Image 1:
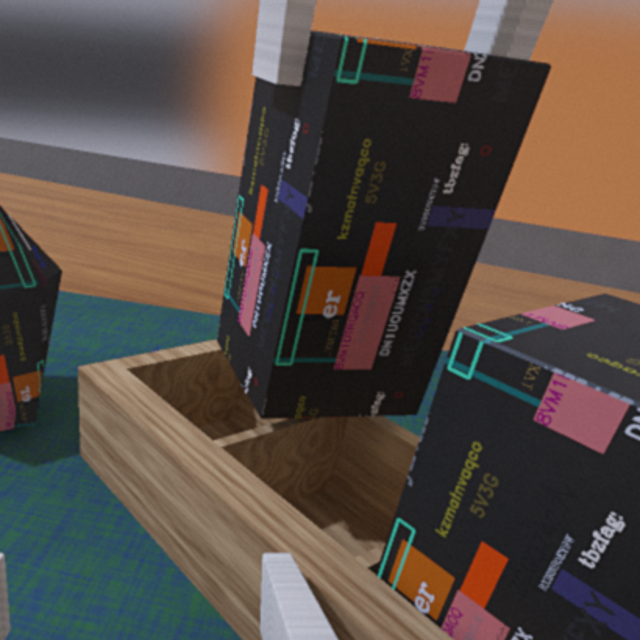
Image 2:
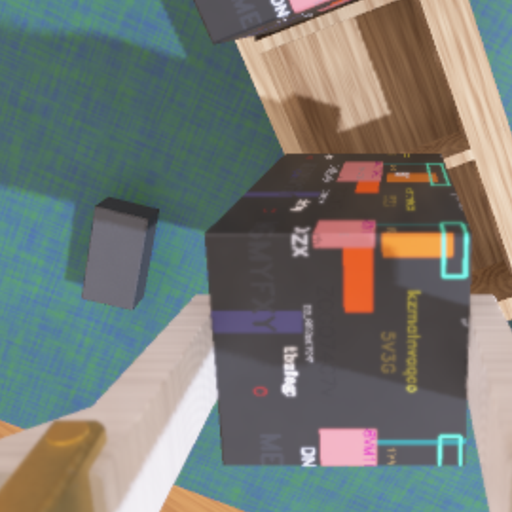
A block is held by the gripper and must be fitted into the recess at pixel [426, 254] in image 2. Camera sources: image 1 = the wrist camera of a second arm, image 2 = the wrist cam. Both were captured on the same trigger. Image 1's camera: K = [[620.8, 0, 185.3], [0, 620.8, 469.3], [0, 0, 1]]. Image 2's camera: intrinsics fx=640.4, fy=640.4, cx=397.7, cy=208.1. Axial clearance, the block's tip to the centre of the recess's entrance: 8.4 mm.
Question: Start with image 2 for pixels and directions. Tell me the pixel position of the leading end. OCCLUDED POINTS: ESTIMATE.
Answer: [364, 228]

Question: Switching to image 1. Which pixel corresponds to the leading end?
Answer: [309, 376]

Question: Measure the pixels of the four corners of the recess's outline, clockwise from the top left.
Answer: [125, 368], [245, 344], [343, 402], [213, 440]

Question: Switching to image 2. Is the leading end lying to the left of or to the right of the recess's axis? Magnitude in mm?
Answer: 19.6 mm left

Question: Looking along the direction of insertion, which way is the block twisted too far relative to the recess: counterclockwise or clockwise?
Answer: clockwise

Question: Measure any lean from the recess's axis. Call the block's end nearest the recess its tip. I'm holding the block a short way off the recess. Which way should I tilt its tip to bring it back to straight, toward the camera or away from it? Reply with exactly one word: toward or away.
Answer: toward

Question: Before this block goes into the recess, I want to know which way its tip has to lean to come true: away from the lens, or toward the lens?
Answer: Toward the lens

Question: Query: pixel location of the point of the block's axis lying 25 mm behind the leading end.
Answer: [359, 253]

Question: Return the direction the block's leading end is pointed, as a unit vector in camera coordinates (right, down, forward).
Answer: [0.00, -0.25, 0.97]

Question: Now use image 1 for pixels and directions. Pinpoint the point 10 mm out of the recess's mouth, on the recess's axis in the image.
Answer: [235, 356]

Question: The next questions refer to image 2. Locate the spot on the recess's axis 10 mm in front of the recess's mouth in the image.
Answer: [429, 265]

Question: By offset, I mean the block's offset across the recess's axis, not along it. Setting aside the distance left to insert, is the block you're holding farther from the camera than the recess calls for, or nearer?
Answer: Nearer

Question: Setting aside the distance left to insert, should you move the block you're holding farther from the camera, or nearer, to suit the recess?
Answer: Farther

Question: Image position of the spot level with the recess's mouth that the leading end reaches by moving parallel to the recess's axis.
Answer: [365, 219]

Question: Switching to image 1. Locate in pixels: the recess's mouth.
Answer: [231, 385]

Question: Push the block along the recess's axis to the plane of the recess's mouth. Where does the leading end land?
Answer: [304, 400]

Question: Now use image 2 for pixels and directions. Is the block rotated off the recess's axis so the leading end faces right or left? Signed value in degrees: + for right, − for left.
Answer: 1

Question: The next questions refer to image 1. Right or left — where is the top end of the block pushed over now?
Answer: It is pushed over to the right.

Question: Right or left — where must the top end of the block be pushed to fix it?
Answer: It must be pushed to the left.
